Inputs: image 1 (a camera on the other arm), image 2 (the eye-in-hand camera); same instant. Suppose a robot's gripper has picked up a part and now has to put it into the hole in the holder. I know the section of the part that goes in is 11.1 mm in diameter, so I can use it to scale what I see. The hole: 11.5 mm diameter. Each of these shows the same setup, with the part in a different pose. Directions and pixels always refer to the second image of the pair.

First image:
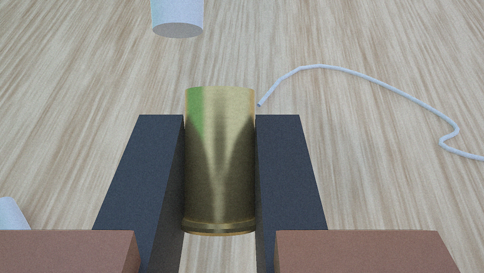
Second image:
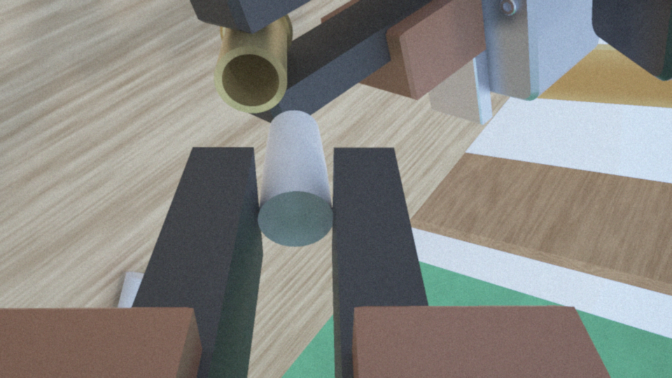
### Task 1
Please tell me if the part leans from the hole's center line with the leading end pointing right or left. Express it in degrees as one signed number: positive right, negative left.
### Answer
-0.1
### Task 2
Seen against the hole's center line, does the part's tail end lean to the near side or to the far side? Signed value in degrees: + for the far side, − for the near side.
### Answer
1.8
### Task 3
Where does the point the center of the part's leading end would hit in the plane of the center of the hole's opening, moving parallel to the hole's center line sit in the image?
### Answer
(293, 105)
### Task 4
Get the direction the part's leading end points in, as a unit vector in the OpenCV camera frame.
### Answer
[-0.07, -0.63, 0.78]
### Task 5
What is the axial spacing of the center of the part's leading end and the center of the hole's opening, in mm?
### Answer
10.8

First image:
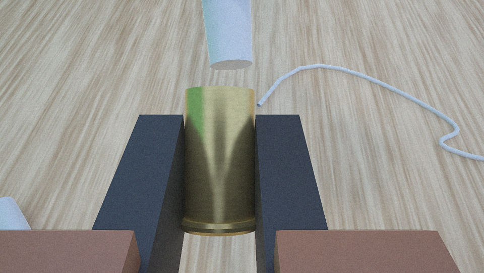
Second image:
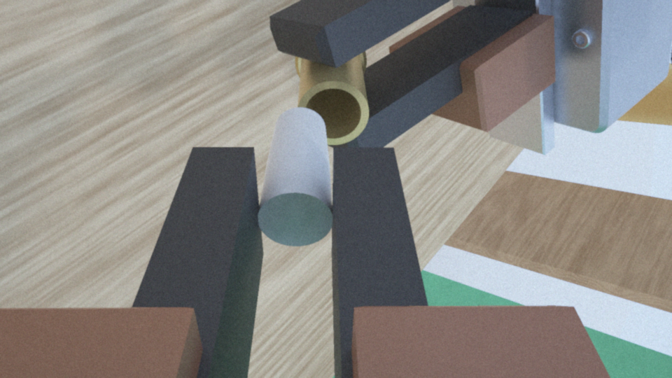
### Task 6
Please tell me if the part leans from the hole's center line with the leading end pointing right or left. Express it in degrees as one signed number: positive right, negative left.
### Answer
-0.1
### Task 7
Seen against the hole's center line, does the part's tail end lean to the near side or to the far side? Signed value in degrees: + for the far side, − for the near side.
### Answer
4.9
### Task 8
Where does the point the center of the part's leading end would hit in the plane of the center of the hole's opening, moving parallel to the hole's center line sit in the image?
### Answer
(301, 112)
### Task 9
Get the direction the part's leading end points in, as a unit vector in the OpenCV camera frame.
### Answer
[-0.02, -0.65, 0.76]
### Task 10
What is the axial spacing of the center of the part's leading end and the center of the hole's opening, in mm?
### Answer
6.8

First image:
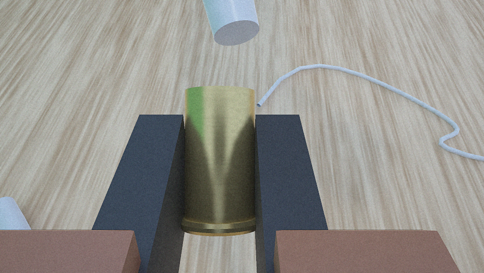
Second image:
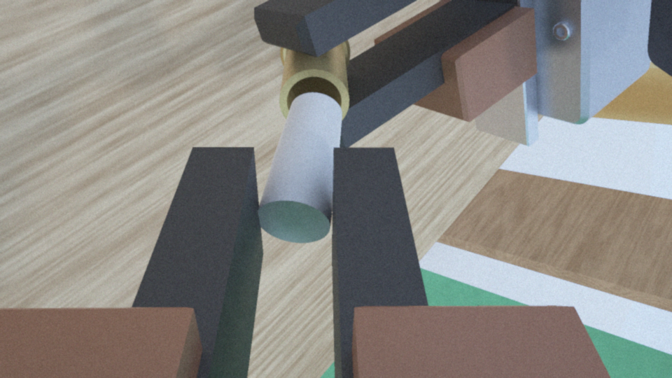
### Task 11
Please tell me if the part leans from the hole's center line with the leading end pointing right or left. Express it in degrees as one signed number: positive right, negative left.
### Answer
7.6
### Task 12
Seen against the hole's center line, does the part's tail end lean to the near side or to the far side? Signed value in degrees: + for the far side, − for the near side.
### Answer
16.3
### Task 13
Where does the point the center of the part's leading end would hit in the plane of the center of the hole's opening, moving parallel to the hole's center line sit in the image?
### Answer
(316, 85)
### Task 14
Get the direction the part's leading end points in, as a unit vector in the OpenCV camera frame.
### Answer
[0.13, -0.78, 0.61]
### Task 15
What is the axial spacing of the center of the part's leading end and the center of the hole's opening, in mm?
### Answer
11.7
